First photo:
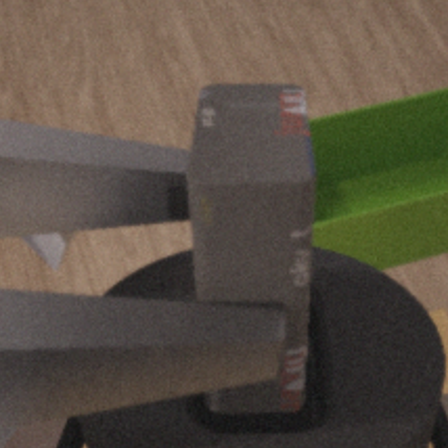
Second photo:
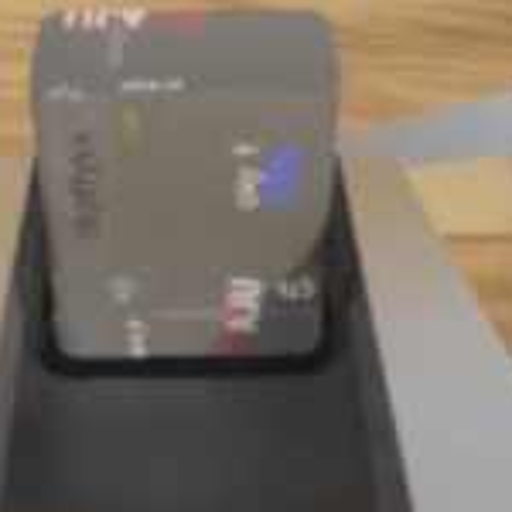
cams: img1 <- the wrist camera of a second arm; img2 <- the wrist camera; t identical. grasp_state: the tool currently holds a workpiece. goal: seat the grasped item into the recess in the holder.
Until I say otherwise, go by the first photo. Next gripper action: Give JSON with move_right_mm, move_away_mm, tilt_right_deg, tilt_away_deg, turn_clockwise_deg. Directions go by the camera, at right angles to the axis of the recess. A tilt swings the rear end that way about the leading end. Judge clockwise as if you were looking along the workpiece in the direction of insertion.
{"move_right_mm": 1.0, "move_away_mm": 0.2, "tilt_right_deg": 0, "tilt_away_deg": 0, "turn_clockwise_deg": 0}
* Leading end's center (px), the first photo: (254, 346)
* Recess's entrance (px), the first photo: (259, 347)
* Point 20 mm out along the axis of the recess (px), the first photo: (259, 260)
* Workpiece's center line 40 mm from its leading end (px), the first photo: (252, 151)
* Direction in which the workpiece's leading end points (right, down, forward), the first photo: [0.00, 0.75, 0.66]
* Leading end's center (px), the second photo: (188, 307)
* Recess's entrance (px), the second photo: (186, 303)
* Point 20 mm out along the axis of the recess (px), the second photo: (185, 198)
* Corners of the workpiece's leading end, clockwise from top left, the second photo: (67, 263), (308, 260), (319, 354), (56, 357)
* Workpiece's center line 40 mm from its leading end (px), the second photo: (185, 77)
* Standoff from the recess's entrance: 0 mm
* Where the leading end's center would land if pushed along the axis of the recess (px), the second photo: (188, 308)
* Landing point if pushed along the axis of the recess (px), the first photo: (254, 347)
